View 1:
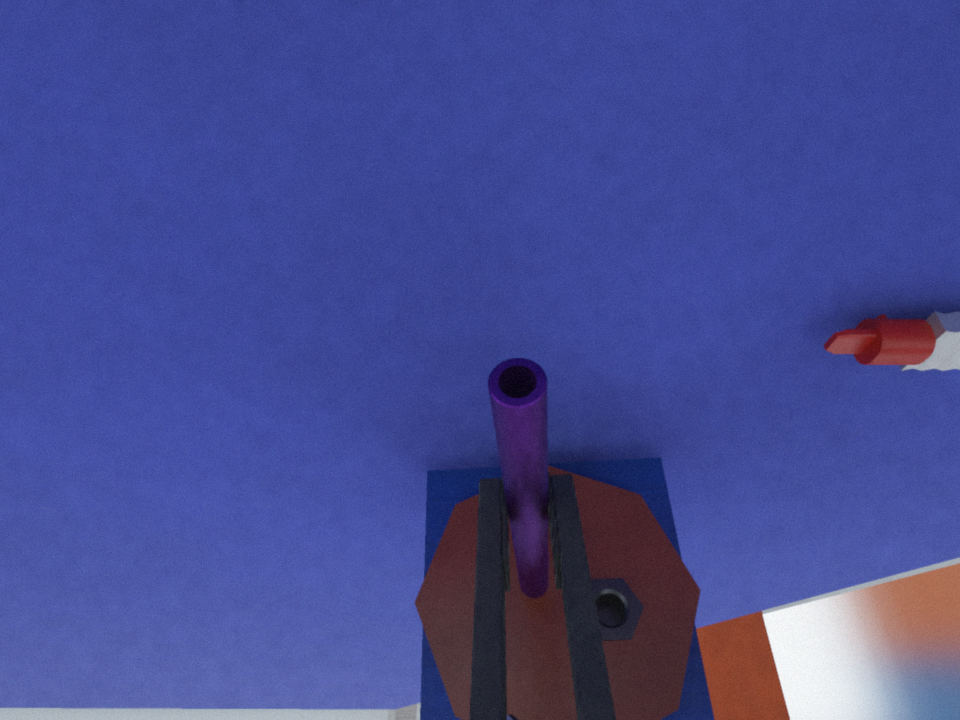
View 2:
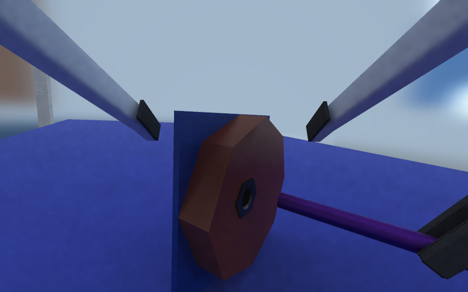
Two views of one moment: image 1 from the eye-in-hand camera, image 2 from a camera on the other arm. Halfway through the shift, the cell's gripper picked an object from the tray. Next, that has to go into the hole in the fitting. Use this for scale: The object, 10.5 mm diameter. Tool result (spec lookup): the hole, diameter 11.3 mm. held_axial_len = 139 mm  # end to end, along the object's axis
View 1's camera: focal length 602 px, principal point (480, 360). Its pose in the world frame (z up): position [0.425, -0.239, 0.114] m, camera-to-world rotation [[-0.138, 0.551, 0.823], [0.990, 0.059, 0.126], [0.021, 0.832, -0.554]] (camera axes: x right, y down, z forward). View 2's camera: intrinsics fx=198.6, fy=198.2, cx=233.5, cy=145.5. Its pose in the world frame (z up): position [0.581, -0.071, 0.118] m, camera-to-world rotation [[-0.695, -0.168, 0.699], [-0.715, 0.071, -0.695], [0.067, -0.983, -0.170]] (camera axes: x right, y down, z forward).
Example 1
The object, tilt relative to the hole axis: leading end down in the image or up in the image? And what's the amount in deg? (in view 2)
up, 1 degree
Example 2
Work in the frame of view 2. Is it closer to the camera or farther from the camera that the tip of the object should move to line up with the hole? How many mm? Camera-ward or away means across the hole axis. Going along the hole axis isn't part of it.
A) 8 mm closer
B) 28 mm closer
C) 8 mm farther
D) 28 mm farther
B
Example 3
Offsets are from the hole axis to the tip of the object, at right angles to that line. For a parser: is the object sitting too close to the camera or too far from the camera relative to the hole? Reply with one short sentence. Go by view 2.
It is too far from the camera.
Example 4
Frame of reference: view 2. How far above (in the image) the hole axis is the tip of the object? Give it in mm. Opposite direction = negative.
+5
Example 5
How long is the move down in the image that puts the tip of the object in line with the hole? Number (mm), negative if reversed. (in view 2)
+5
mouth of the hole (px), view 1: (610, 608)
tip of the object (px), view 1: (533, 583)
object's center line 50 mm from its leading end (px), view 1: (530, 540)
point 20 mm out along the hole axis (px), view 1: (615, 596)
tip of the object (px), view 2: (280, 199)
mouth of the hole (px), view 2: (247, 198)
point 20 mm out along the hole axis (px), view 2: (279, 208)
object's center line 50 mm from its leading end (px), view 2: (365, 226)
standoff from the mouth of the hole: 11 mm
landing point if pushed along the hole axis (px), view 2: (265, 195)
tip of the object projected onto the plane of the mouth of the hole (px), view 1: (534, 590)
